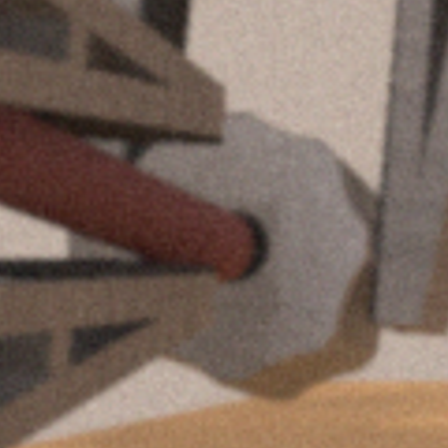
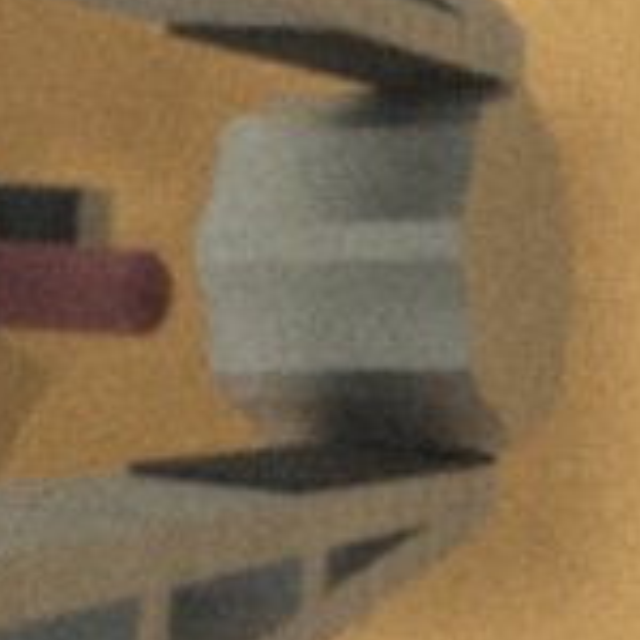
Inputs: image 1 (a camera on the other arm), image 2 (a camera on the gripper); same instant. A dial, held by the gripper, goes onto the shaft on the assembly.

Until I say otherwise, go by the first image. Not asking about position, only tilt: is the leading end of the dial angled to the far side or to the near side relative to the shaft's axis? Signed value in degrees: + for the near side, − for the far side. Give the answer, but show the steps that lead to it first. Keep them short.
Leading end at (233, 246)
10 mm back along its center line: (263, 263)
If it were straight, that would be at (271, 262)
The difference has a component of 6.3 px to the far side
At about 11.25 px/mm, that's 6.3 / 11.25 = 0.6 mm
Its back end leans asin(0.6 / 10) = 3° that way, so its leading end points to the near side
Final answer: 3
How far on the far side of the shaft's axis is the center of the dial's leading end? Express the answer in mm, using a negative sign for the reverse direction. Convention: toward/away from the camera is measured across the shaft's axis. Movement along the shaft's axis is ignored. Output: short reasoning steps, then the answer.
The first image: leading end at (233, 246), shaft at (220, 248)
The second image: leading end at (271, 269), shaft at (159, 294)
Let g be the gap along the axis, d the offset away from the first image's camera, and s the offset downward in the first image
s ≈ -0.5 mm
In the first image it looks 0.9 mm out along the axis: 0.35 g - 0.94 d = 0.9
In the second image it looks 6.8 mm out along the axis: 0.88 g - 0.15 d + 0.45 s = 6.8
Solving: g = 8.3 mm, d = 2.2 mm
Final answer: 2.2
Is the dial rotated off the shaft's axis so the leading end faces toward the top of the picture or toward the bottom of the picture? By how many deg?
up, 2°
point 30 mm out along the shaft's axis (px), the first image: (328, 294)
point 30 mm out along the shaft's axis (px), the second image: (608, 317)
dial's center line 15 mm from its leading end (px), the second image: (499, 264)
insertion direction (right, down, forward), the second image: [-0.93, -0.01, 0.37]
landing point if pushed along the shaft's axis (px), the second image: (152, 264)
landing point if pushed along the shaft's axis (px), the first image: (198, 230)
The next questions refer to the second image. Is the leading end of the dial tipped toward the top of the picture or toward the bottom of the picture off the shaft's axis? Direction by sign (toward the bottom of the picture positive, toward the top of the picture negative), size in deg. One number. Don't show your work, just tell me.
4
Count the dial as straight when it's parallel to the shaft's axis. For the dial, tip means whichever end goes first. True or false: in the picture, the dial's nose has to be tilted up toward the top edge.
True
